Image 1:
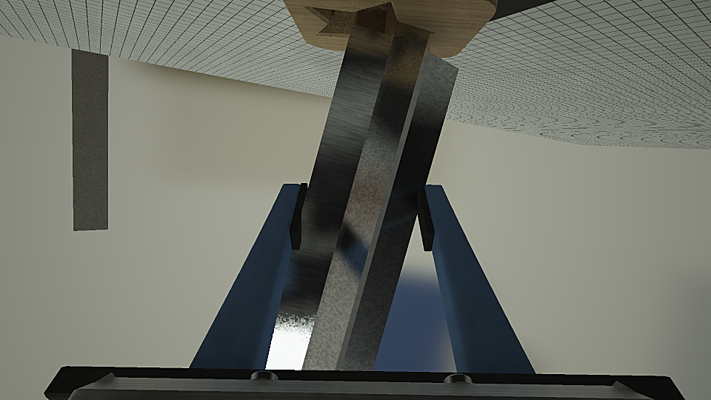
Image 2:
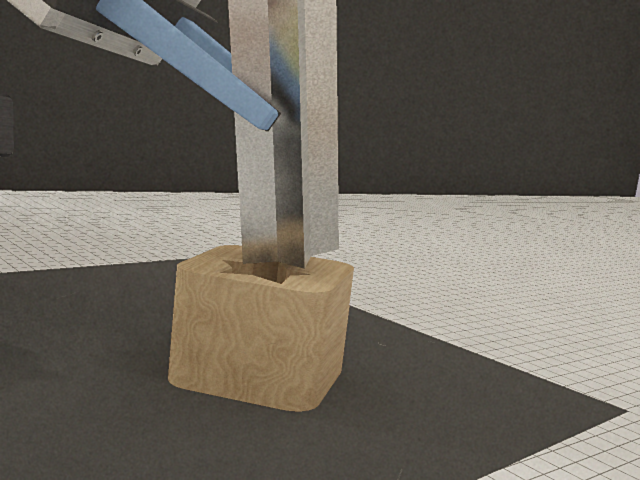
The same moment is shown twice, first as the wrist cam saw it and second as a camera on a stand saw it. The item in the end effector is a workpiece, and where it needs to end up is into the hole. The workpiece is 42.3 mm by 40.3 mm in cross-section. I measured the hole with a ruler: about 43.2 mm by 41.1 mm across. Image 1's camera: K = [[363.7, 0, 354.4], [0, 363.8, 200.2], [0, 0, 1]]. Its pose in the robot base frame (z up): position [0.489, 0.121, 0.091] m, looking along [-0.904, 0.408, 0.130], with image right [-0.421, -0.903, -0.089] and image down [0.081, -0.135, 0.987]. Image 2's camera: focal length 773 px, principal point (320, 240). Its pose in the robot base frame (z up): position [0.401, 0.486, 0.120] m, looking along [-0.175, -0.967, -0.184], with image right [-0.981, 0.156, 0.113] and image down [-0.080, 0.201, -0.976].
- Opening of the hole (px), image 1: (366, 27)
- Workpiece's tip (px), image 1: (400, 52)
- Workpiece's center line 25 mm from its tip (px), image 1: (382, 118)
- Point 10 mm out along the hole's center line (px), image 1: (363, 56)
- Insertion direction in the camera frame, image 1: [0.09, -0.99, -0.13]
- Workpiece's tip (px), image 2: (286, 251)
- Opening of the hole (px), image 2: (262, 268)
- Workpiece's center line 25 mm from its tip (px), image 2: (284, 194)
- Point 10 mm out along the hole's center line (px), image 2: (265, 244)
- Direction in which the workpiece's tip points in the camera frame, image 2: [0.02, 0.94, 0.33]
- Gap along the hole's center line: 5.9 mm
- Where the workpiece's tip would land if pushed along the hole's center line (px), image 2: (285, 264)
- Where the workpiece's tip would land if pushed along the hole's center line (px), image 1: (402, 35)
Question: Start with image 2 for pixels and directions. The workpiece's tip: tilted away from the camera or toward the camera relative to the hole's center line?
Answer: Away
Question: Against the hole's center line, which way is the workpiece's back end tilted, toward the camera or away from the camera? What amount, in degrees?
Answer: 9 deg toward
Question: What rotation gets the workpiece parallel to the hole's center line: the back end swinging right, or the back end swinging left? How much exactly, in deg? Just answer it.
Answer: 8 deg right
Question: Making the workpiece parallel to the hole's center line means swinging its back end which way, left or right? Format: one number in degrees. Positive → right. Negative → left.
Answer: 8
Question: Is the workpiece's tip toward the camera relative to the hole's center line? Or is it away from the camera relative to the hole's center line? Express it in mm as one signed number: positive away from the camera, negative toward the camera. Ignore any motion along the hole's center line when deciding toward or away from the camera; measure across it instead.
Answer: 11.2
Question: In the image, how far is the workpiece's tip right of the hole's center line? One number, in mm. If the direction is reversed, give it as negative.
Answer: 9.1
